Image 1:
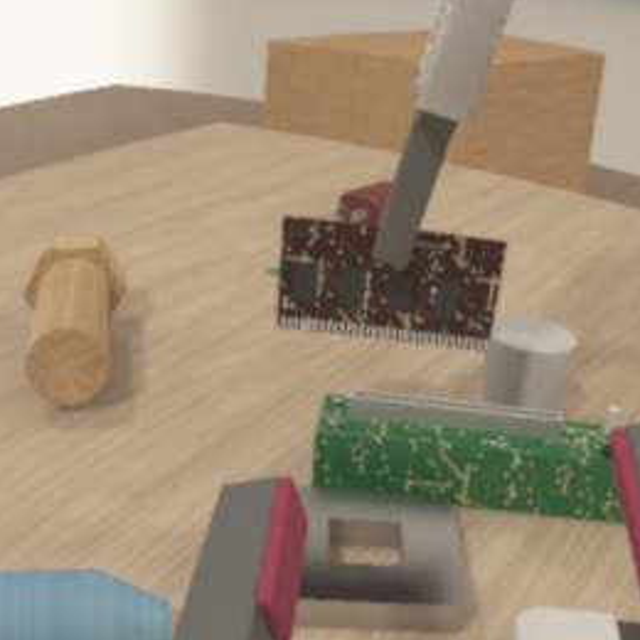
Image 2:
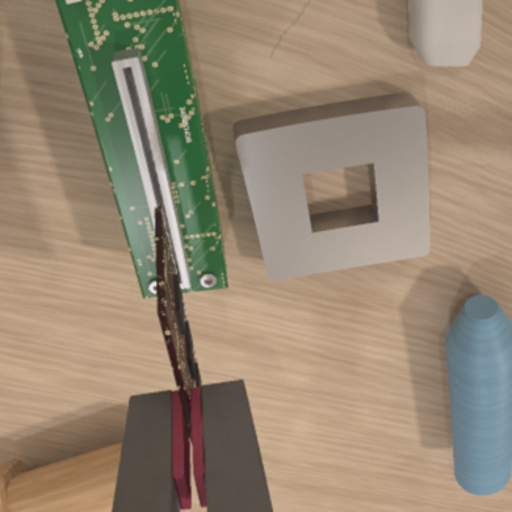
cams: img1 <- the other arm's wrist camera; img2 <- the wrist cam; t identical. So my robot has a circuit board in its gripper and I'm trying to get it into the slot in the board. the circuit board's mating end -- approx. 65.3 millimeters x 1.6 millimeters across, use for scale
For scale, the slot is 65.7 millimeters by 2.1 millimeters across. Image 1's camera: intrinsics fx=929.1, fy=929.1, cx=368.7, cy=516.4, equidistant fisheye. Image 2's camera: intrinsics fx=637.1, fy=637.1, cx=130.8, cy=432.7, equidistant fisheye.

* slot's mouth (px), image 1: [456, 404]
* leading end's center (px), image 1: [382, 338]
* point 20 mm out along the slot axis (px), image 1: [464, 347]
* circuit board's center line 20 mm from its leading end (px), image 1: [389, 277]
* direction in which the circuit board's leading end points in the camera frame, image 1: [-0.10, 0.80, 0.59]
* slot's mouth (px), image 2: [156, 186]
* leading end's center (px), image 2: [183, 314]
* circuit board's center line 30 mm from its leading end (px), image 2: [189, 405]
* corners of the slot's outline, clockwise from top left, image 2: [123, 71], [132, 69], [181, 281], [174, 282]
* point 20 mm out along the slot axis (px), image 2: [154, 231]
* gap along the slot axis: 21.3 mm
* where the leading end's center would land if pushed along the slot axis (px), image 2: [182, 262]
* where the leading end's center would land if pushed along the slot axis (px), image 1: [376, 399]

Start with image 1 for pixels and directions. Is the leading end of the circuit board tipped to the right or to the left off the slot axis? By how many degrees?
left, 1°

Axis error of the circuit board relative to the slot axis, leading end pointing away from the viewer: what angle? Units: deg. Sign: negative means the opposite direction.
+2

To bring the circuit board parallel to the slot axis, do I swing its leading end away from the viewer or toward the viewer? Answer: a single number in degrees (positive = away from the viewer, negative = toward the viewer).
-2

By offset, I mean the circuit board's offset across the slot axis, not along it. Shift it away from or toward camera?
Away

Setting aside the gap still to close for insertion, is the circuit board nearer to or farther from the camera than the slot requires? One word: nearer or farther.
nearer
